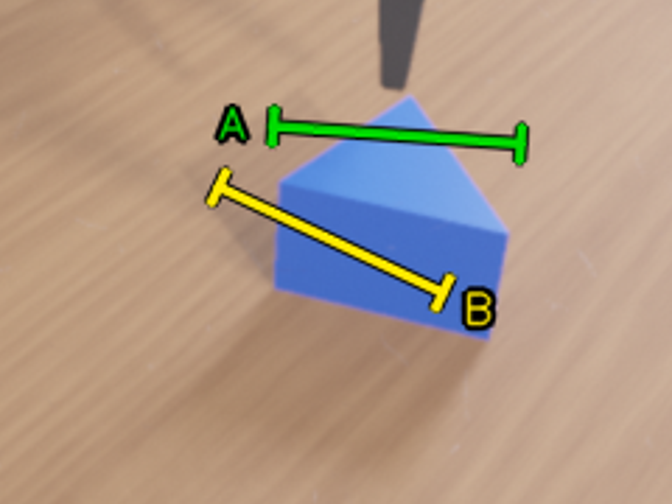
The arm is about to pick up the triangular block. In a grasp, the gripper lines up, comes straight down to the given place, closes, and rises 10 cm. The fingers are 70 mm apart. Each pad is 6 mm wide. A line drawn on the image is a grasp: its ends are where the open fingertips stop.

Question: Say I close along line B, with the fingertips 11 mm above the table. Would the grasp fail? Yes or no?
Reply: Yes
